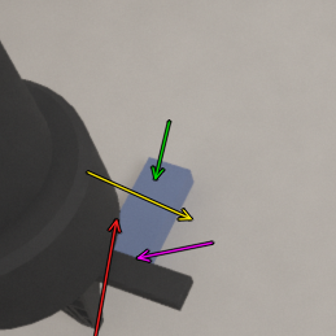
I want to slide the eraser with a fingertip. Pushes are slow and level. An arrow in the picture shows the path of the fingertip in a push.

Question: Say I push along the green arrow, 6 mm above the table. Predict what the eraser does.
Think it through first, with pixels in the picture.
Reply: The push goes from (169, 121) to (155, 178).
In the picture, it goes mostly down.
The center of mass is at (147, 216).
The push's line passes through the center of mass.
Pushing down, through the center of mass, slides it with almost no turn.
Answer: It slides along with almost no turn.
